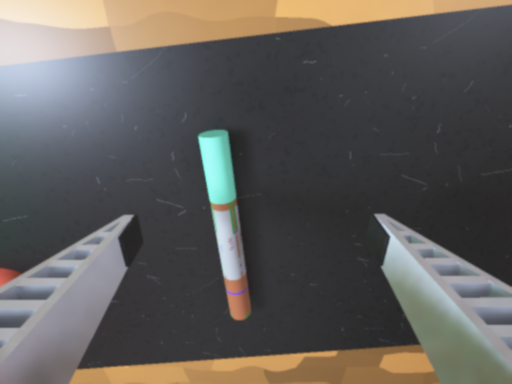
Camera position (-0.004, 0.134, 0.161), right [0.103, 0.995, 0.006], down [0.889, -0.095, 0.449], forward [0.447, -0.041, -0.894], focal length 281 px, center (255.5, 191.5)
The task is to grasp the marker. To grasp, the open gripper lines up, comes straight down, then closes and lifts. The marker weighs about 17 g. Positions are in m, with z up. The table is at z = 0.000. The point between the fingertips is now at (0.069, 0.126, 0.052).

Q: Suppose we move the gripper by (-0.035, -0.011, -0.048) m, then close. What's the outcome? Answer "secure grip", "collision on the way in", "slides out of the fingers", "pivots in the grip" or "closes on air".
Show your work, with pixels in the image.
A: Open fingertips: (134, 130) and (321, 130)
Their height above the table: 0.004 m
Way in: clear.
The fingers overlap it by 0.012 m from their tips.
Width at the pads: 0.015 m
Once gripped, the pads press on it head-on.
Weight: about 17 g
Center of mass: (229, 237), 0.068 m horizontally from the middle of where it's gripped
The pads can hold that.
Answer: secure grip

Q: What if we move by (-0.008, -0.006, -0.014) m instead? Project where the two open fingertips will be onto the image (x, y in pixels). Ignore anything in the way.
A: (135, 200) and (346, 199)

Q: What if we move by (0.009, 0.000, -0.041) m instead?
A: (169, 203) and (342, 202)

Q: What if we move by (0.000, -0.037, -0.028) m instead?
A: (94, 206) and (282, 205)

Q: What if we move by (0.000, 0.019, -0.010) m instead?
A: (186, 214) and (399, 213)
